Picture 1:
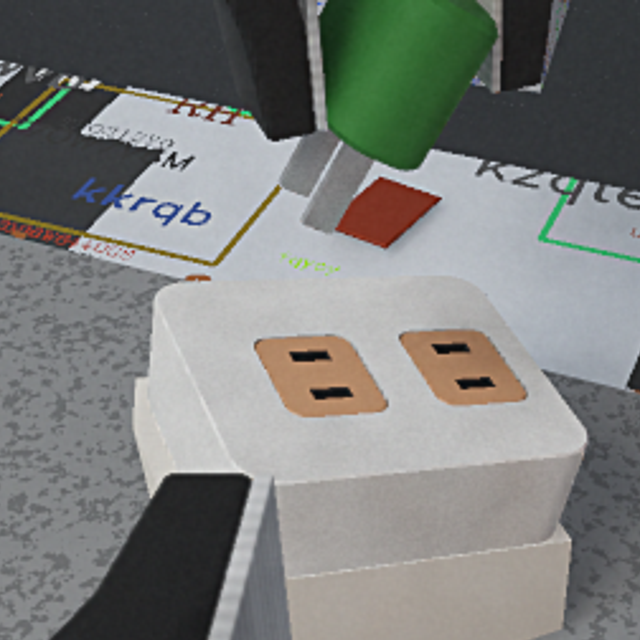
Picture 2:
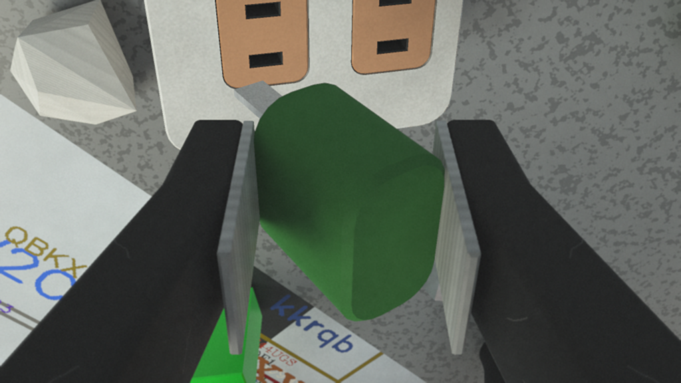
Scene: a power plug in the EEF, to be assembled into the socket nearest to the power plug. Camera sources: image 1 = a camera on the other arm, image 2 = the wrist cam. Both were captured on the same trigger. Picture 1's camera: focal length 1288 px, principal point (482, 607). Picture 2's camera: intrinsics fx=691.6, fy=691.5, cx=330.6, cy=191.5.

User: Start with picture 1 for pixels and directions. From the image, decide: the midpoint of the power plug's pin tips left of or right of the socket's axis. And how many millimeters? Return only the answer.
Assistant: 8.5 mm left
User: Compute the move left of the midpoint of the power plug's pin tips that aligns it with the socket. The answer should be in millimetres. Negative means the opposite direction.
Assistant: -8.5
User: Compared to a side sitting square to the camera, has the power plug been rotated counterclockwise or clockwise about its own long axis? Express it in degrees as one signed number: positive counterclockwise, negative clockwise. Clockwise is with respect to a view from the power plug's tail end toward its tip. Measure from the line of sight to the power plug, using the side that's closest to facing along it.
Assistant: +32
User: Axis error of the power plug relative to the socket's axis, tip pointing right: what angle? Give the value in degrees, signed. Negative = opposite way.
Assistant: -19
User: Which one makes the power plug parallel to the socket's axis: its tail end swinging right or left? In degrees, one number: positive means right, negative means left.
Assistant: -19
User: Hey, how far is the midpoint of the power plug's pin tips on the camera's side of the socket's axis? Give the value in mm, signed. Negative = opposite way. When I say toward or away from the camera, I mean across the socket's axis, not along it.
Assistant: +3.6
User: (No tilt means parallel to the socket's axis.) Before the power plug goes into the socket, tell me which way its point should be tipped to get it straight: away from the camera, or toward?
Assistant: Away
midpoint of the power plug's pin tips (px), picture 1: (303, 209)
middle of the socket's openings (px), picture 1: (320, 374)
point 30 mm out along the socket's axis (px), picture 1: (345, 243)
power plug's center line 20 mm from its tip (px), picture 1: (357, 112)
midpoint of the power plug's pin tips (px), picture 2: (249, 116)
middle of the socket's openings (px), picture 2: (264, 35)
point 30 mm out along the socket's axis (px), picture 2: (289, 95)
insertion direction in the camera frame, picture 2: [-0.24, -0.58, 0.77]
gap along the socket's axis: 36.8 mm
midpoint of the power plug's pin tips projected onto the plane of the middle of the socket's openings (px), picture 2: (226, 38)
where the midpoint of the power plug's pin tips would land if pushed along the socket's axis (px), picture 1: (277, 376)
